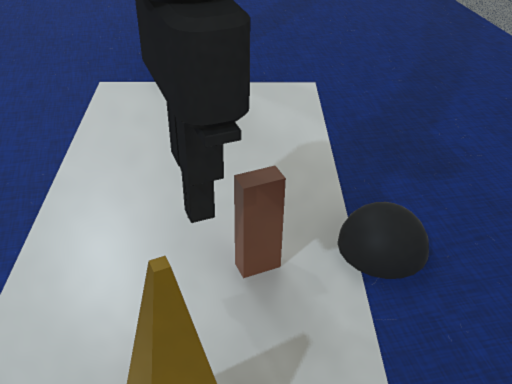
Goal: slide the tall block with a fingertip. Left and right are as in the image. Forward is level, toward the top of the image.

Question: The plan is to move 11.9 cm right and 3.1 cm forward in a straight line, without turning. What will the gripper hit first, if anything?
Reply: The tall block
